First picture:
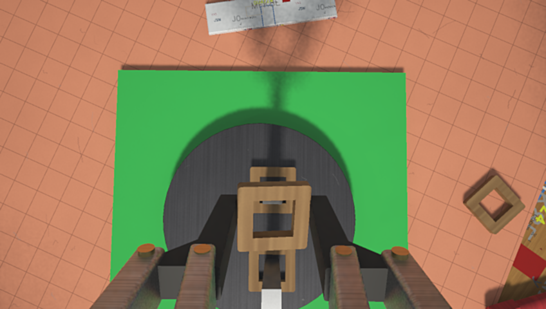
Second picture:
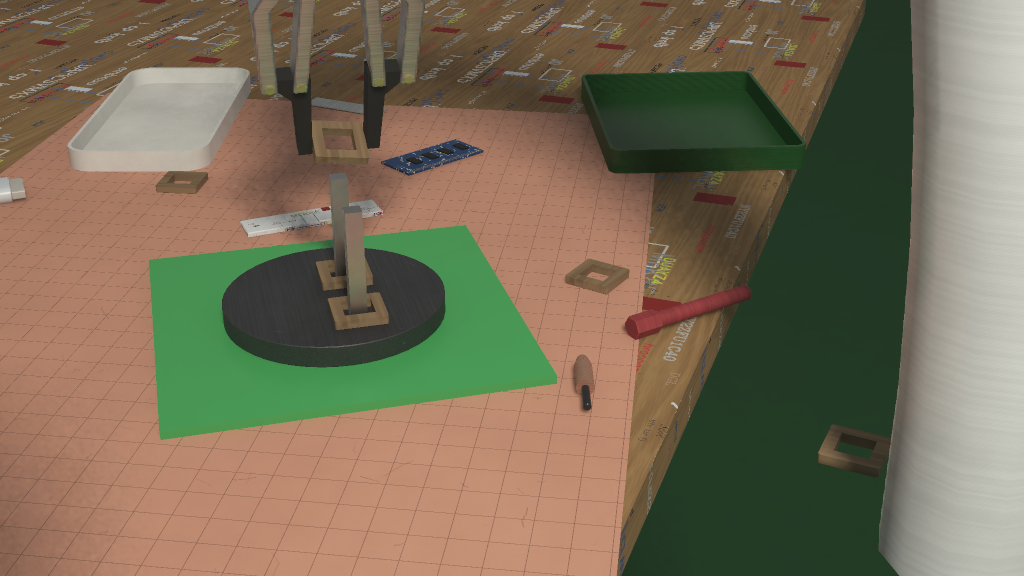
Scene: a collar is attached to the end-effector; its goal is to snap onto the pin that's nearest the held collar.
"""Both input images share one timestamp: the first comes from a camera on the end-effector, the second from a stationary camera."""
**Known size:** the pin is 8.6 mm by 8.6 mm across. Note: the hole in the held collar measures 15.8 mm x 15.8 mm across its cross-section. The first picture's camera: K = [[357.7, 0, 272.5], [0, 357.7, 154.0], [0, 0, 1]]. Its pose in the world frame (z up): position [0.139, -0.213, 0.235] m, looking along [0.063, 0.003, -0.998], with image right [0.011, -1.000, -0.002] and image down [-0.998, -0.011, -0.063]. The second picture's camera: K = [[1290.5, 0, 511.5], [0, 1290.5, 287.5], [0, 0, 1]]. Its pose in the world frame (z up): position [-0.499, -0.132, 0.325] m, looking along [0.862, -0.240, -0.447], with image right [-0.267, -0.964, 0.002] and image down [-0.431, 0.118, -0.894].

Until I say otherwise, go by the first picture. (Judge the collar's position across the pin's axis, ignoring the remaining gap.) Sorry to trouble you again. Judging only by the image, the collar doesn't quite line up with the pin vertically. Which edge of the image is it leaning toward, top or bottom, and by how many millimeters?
Bottom, 6.4 mm

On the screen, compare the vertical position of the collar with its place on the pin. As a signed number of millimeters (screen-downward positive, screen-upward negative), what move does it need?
-6.4 mm

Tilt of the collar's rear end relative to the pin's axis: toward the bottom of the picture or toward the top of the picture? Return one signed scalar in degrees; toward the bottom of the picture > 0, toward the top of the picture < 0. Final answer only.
23

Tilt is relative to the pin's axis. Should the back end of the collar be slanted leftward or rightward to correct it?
It should be slanted leftward.

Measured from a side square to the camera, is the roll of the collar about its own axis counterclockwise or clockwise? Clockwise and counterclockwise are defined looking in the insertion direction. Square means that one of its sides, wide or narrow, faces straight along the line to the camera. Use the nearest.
Clockwise
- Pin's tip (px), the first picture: x=272, y=194
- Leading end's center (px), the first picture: x=272, y=213
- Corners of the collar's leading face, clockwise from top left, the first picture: x=237, y=181, x=308, y=180, x=304, y=241, x=237, y=244
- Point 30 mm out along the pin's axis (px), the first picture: x=272, y=198
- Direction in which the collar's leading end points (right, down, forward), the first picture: [-0.14, -0.33, 0.93]
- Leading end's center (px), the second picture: x=337, y=146
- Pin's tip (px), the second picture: x=338, y=176
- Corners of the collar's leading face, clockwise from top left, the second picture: x=308, y=127, x=360, y=129, x=367, y=165, x=314, y=163
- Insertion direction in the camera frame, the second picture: [0.00, 0.89, 0.45]
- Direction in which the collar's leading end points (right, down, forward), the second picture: [-0.24, 0.66, 0.71]
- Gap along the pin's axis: 19.1 mm
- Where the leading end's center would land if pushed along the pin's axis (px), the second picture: x=339, y=180
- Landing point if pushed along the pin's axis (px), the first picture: x=272, y=208

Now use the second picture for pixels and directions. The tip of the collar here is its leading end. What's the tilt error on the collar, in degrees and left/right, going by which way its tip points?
11° left
